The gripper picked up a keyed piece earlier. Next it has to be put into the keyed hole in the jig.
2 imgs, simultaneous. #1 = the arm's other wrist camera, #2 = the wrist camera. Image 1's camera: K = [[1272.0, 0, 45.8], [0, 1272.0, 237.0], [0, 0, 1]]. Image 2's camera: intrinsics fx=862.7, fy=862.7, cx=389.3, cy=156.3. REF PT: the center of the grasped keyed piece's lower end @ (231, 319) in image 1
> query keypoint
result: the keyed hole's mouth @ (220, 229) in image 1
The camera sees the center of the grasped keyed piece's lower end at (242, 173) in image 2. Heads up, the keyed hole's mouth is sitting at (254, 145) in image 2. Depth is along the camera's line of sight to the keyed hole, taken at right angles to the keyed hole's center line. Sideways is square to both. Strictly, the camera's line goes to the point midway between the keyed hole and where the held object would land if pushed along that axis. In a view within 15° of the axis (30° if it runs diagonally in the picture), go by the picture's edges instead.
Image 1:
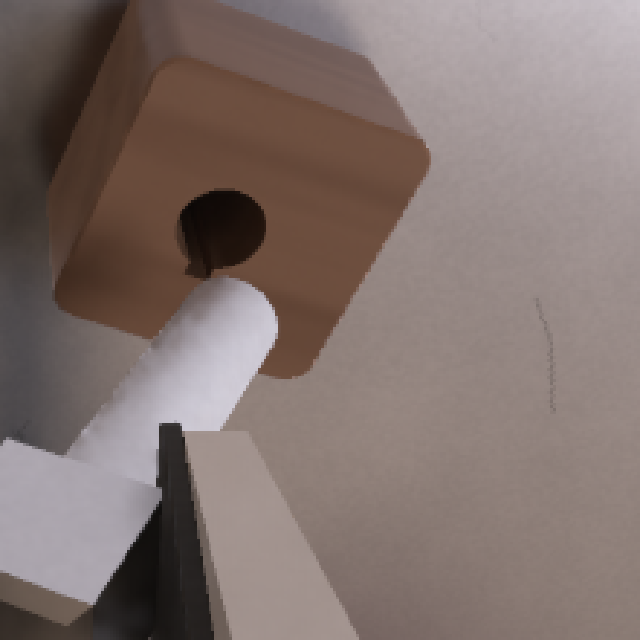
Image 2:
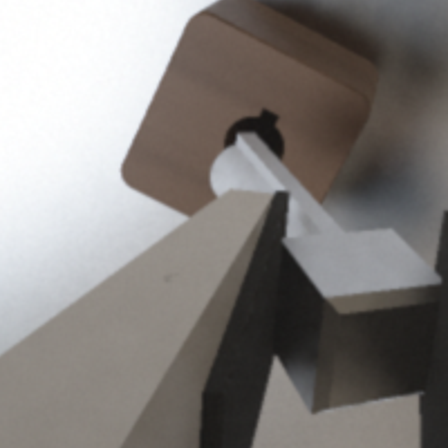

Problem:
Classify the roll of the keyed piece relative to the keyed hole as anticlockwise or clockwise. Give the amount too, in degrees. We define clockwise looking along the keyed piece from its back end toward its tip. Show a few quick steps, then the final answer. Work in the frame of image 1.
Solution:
Across its tip, its midline runs from (186, 308) to (277, 331)
Matched to the keyed hole, that would run from (190, 294) to (272, 345)
So it's rolled about 21° anticlockwise
=> Anticlockwise, 21°
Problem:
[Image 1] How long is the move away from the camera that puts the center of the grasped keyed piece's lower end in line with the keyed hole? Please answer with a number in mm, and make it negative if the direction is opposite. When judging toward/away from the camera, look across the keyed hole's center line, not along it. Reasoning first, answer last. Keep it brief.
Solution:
Image 1: tip at (231, 319), keyed hole at (220, 229)
Image 2: tip at (242, 173), keyed hole at (254, 145)
Let g be the gap along the axis, d the offset away from image 1's camera, and s the offset to the right in image 1
s ≈ -1.2 mm
In image 1 it looks 7.0 mm out along the axis: 0.52 g + 0.86 d + 0.01 s = 7.0
In image 2 it looks 3.5 mm out along the axis: 0.35 g - 0.68 d + 0.64 s = 3.5
Solving: g = 12.9 mm, d = 0.4 mm
=> -0.4
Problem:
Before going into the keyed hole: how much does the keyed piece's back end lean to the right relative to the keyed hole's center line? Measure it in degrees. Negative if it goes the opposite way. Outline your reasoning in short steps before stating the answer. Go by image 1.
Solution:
Tip at (231, 319)
30 mm back along its center line: (62, 559)
If it were straight, that would be at (310, 607)
The difference has a component of 226.4 px to the left
At about 16.87 px/mm, that's 226.4 / 16.87 = 13.4 mm
Its back end leans asin(13.4 / 30) = 27° that way, so its tip points to the right
=> -27
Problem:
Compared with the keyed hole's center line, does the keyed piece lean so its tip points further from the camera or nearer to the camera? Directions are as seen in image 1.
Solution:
Further
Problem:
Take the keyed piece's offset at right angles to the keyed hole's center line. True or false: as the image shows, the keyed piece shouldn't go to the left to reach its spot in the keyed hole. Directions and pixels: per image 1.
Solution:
True
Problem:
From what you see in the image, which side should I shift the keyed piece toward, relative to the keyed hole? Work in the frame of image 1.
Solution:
The right
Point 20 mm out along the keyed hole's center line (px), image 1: (260, 365)
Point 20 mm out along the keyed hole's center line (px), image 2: (219, 201)
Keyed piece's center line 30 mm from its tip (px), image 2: (343, 302)
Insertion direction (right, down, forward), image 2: [0.04, -0.31, 0.95]
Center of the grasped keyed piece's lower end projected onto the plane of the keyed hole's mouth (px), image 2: (262, 141)
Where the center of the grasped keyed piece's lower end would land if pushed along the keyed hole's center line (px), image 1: (208, 237)
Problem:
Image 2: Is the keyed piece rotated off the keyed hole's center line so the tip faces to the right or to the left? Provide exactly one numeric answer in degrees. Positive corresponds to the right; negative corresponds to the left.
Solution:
-26
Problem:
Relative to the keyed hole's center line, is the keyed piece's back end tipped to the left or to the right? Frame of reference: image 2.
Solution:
Right
